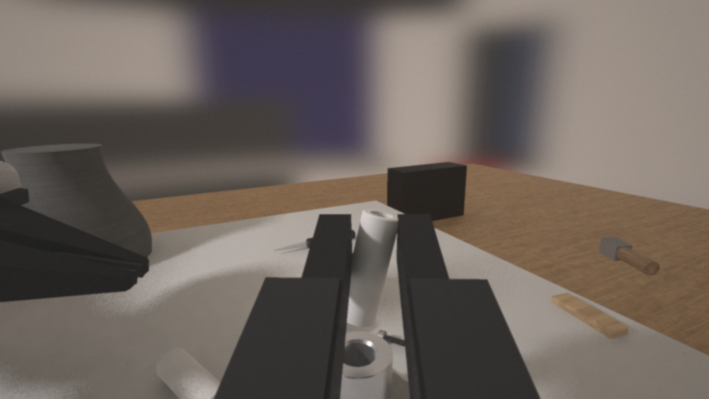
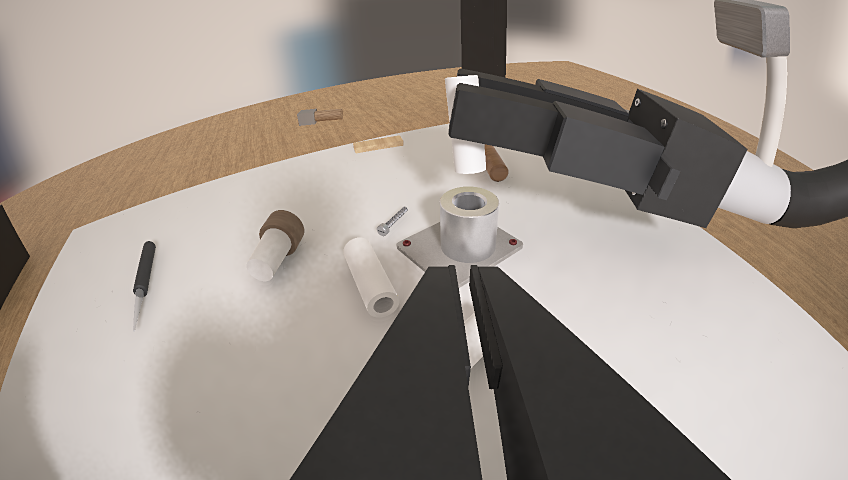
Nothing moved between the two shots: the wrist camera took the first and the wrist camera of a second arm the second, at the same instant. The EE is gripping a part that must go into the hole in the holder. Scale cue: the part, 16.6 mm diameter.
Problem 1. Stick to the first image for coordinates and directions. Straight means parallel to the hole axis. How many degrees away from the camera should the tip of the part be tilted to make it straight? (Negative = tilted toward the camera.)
5.1°
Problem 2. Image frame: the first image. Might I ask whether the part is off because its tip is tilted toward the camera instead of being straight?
Yes
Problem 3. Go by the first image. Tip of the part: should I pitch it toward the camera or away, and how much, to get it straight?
Away, 5.1°
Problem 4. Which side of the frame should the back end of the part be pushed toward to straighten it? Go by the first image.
Left
